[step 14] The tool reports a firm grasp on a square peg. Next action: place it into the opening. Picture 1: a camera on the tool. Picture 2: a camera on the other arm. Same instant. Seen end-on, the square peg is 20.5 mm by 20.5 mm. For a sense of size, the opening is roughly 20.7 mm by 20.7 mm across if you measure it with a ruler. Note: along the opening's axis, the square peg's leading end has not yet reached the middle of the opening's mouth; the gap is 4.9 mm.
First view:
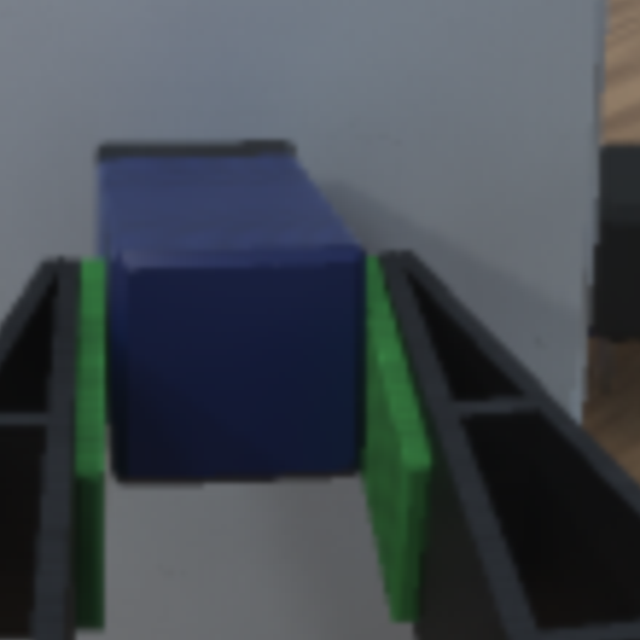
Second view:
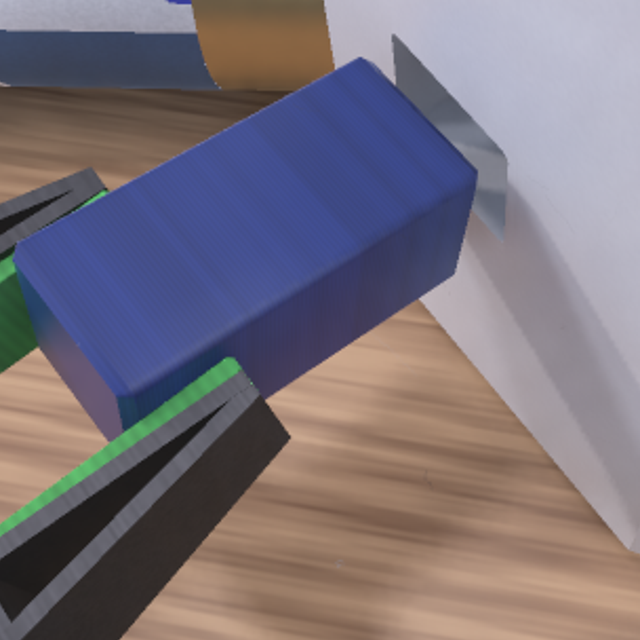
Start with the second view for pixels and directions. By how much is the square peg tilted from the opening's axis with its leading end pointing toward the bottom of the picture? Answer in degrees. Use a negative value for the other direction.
3
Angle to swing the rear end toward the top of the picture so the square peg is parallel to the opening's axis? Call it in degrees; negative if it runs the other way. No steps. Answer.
-3
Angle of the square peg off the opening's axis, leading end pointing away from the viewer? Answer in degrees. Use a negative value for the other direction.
10
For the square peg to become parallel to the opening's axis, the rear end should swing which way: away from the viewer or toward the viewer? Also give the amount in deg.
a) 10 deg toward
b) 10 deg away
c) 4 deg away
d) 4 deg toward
b
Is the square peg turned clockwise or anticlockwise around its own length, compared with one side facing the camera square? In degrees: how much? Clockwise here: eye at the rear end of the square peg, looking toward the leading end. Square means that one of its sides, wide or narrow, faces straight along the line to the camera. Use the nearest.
27 deg anticlockwise
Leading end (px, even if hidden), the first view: x=197, y=251
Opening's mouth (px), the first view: x=195, y=232
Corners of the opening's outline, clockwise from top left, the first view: x=95, y=142, x=297, y=139, x=293, y=316, x=95, y=319
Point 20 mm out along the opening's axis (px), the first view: x=204, y=311
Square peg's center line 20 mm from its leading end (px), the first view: x=214, y=299
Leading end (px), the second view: x=415, y=164
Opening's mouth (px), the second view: x=449, y=141
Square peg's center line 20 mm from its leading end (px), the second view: x=272, y=251
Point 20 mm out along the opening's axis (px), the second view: x=306, y=237
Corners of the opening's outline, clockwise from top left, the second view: x=390, y=29, x=508, y=157, x=503, y=245, x=400, y=128
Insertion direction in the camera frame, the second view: [0.79, -0.55, 0.26]
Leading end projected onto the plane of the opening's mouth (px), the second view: x=449, y=141
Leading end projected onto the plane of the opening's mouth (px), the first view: x=195, y=232
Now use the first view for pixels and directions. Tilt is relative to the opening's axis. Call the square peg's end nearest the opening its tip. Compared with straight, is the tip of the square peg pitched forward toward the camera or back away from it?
The tip is pitched back away from the camera.
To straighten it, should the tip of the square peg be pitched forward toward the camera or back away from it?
The tip should be pitched forward toward the camera.
